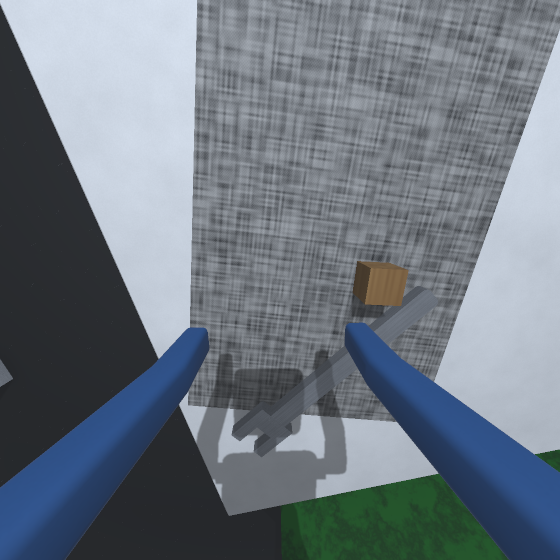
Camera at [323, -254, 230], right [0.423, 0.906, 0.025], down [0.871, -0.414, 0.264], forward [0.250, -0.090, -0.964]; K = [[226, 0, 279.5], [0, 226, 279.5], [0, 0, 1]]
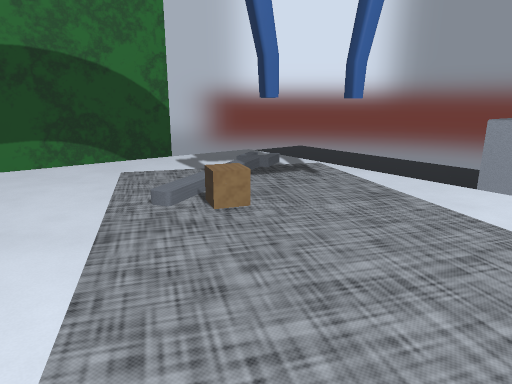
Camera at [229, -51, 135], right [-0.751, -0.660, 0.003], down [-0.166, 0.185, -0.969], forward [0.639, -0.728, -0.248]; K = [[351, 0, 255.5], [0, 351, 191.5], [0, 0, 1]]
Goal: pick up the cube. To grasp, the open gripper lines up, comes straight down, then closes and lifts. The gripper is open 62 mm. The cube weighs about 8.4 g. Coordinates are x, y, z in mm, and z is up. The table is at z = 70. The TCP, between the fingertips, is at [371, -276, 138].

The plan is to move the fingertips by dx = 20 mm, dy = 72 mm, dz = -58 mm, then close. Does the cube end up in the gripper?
Yes

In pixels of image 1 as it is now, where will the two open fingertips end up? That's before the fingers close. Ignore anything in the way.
[337, 280] and [425, 277]
